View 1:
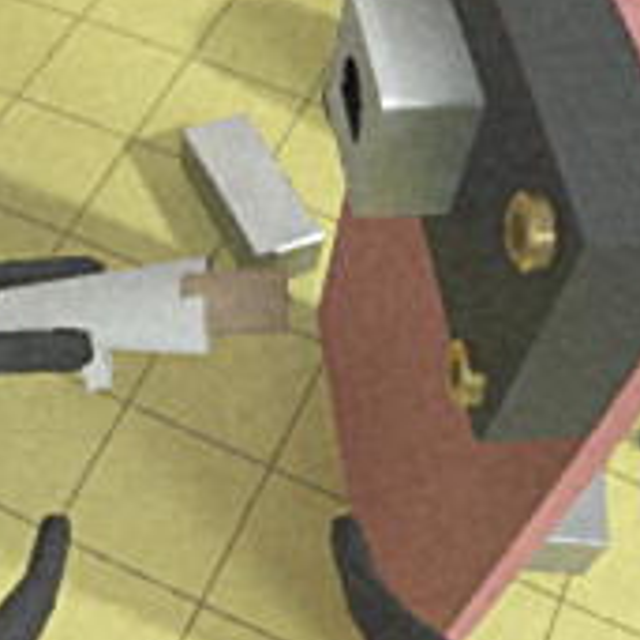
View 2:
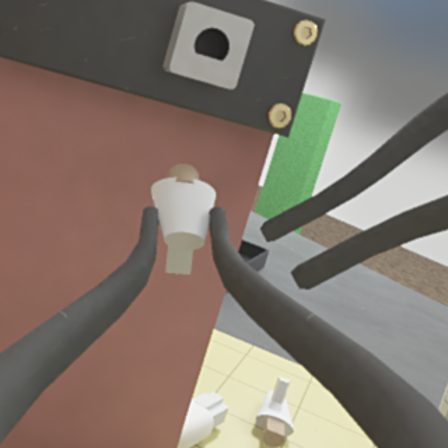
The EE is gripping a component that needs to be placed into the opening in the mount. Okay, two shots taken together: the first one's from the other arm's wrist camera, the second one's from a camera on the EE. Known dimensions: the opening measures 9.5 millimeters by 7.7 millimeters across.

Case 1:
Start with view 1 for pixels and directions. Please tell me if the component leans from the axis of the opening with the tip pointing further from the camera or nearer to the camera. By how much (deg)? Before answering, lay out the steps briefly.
If it were straight, the component would be seen about 80° from end-on
It's seen about 93° from end-on
Its rear end leans 93 - 80 = 13° further from the camera, so its tip points nearer to the camera
Answer: nearer, 13 degrees

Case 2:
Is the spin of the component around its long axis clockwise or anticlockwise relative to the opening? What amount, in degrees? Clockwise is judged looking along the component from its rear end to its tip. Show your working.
Across its tip, its midline runs from (287, 323) to (287, 278)
Matched to the opening, that would run from (287, 327) to (287, 274)
So it's rolled about 11° anticlockwise
Answer: anticlockwise, 11 degrees

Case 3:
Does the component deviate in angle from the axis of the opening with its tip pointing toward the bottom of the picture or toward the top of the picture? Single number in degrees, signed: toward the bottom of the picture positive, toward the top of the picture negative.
0

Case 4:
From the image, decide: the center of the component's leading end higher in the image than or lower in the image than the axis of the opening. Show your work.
Tip at (287, 300), opening at (351, 99)
Gap along the axis ≈ 3.3 mm
Pushed straight in, it lands at (312, 299)
Its miss has a component of 196.5 px toward the bottom of the picture
Scale that way ≈ 8.6 px/mm
Offset = 196.5 / 8.6 = 22.8 mm
Answer: lower

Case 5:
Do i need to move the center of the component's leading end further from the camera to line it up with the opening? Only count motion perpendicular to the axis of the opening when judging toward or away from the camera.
no

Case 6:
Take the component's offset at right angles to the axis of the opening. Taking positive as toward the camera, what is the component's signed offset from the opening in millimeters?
-26.5 mm

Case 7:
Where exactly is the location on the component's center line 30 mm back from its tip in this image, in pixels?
(59, 311)

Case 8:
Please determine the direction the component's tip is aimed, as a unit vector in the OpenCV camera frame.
[0.99, -0.03, -0.16]

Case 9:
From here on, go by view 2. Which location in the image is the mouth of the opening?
(212, 46)

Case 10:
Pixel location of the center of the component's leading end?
(183, 178)

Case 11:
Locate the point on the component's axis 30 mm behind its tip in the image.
(183, 224)

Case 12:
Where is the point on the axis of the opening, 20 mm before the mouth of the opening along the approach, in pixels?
(232, 46)

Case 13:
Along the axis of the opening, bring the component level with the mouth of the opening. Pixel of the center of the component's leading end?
(180, 176)

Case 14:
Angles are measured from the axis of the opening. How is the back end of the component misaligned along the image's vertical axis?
Tilted down

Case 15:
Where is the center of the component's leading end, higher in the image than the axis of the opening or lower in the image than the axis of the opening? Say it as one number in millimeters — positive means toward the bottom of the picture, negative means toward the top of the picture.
34.0

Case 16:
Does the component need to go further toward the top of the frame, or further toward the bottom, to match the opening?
Further toward the top
